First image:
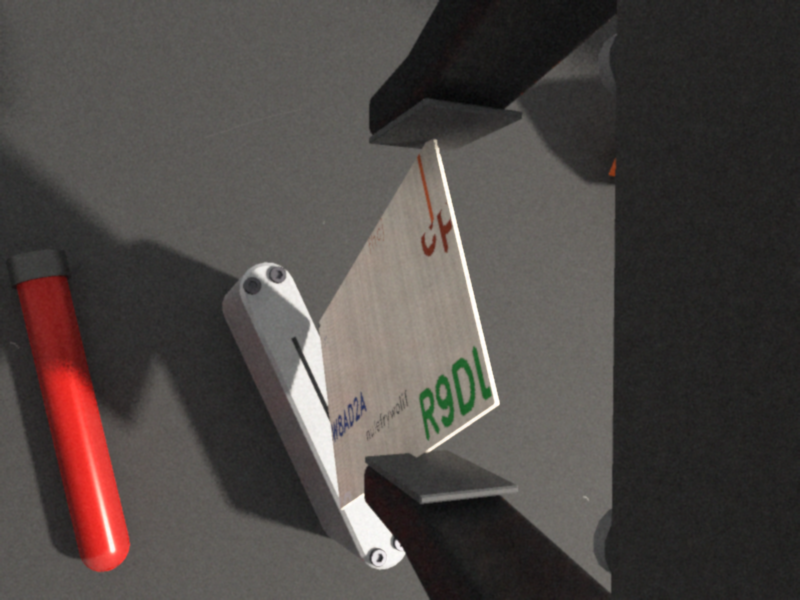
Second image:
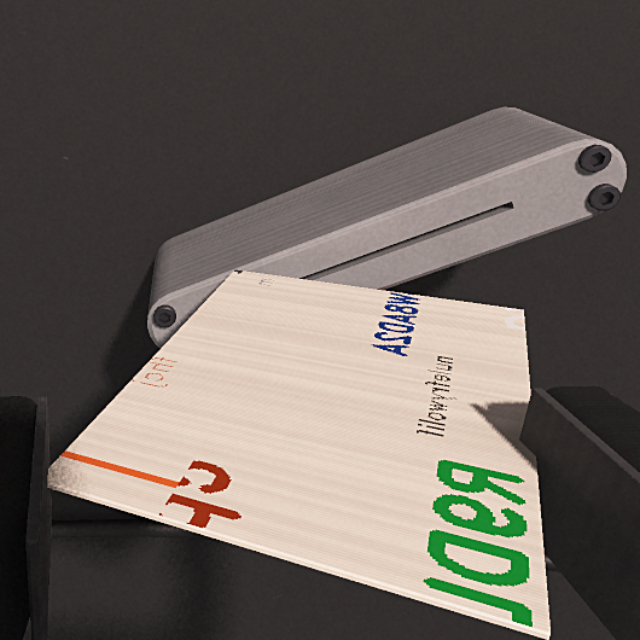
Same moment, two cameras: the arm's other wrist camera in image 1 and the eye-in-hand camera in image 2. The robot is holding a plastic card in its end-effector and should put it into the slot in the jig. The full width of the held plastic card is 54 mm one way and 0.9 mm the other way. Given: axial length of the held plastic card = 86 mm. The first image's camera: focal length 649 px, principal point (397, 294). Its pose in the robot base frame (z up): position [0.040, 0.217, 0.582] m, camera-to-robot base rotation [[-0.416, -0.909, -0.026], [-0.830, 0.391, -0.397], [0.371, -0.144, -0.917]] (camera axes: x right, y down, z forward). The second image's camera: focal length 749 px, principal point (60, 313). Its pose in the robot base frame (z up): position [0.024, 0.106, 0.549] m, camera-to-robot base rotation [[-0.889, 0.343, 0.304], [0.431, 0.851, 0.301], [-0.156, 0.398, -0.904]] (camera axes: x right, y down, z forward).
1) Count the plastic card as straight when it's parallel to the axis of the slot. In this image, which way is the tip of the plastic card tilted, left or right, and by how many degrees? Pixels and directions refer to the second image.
Right, 19.2 degrees
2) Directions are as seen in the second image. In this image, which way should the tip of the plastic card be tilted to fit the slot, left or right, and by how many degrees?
Left, 19.2 degrees
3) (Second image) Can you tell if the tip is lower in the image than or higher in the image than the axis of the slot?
lower
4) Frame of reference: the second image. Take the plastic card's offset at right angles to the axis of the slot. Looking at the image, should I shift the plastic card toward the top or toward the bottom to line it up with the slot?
Shift it toward the top of the image.
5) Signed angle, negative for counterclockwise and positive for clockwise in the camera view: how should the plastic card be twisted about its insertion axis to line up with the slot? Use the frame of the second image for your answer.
-24.2°
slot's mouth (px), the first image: (331, 420)
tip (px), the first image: (329, 410)
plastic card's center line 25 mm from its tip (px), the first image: (356, 379)
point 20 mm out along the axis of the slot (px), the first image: (352, 422)
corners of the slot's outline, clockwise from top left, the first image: (292, 340), (296, 338), (370, 498), (366, 501)
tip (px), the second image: (367, 290)
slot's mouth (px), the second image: (374, 254)
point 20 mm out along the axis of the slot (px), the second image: (398, 289)
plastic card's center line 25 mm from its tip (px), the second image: (347, 336)
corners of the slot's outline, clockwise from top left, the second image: (251, 295), (507, 202), (509, 209), (254, 301)
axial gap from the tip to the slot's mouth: 11.3 mm
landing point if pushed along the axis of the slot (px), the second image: (356, 270)
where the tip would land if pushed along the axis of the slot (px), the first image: (319, 409)
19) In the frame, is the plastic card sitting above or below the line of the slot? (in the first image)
Above
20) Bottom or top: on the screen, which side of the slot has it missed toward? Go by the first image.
top
